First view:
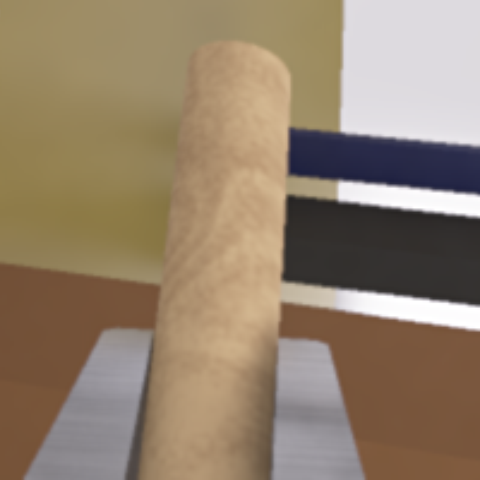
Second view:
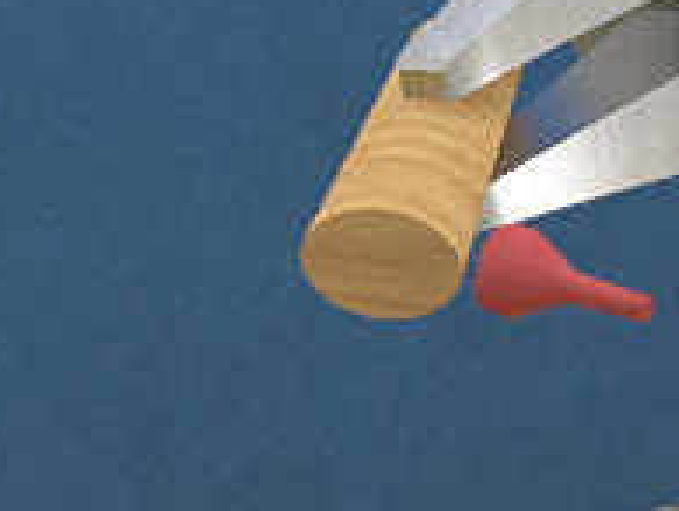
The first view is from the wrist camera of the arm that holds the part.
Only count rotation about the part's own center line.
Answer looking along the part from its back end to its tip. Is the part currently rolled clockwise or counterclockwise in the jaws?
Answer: Counterclockwise

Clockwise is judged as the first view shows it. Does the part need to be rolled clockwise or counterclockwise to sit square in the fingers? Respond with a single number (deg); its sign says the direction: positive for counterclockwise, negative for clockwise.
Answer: -12

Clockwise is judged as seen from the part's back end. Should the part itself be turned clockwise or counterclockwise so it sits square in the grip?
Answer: Clockwise

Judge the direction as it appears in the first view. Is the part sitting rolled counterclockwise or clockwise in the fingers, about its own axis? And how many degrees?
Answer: Counterclockwise, 12 degrees
